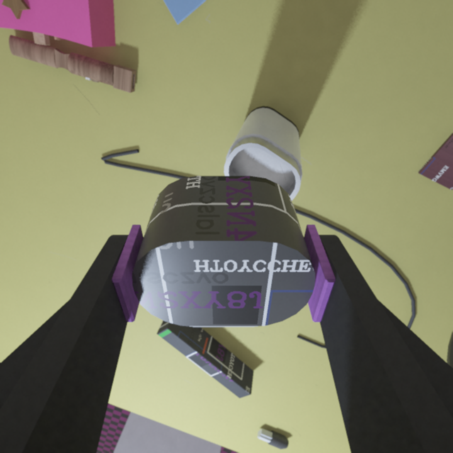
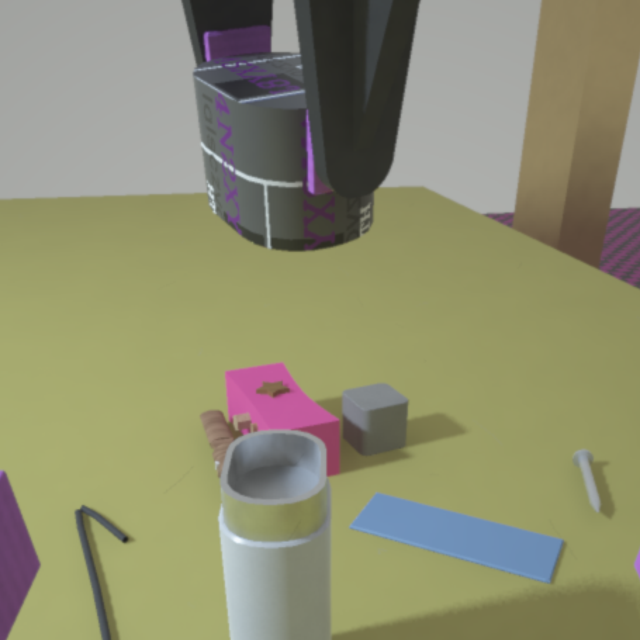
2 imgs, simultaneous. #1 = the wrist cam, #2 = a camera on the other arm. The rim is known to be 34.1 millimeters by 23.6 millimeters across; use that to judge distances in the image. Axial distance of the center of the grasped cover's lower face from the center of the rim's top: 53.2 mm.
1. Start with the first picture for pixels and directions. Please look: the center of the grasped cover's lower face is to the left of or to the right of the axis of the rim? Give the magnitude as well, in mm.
Left, 8.6 mm
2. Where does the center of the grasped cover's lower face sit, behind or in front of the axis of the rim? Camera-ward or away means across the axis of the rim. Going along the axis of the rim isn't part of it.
In front
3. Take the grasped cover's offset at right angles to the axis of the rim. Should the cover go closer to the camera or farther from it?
Farther
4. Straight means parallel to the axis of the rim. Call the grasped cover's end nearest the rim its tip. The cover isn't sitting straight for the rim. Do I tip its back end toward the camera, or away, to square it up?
Toward
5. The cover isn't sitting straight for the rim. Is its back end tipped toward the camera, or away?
Away
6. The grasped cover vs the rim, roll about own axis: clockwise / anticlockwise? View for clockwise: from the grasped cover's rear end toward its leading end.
Anticlockwise
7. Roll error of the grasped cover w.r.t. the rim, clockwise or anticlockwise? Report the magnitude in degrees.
Anticlockwise, 30 deg
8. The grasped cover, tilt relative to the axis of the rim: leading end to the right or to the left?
Left
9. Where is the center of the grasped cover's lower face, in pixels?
x=223, y=219
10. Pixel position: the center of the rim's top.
x=261, y=177
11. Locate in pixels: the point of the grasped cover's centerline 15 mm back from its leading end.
x=223, y=258
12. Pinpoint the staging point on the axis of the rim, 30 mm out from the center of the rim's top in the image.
x=255, y=210
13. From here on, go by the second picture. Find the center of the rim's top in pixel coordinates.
x=275, y=463
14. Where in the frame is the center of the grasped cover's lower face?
x=289, y=210
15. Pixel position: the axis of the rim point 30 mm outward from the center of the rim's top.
x=269, y=338
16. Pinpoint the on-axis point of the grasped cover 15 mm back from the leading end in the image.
x=285, y=132
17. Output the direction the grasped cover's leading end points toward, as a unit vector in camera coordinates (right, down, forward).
[0.00, 0.73, 0.68]
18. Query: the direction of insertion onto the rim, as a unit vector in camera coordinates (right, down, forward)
[-0.01, 0.86, 0.51]
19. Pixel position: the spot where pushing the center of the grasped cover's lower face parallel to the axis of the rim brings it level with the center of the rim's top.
x=295, y=441
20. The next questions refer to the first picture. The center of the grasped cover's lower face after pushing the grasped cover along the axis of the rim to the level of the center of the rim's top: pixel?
x=246, y=156
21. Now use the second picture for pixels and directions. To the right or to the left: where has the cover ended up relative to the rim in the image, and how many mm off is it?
To the right, 5.0 mm
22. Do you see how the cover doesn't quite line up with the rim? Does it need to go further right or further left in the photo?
It needs to go further left.
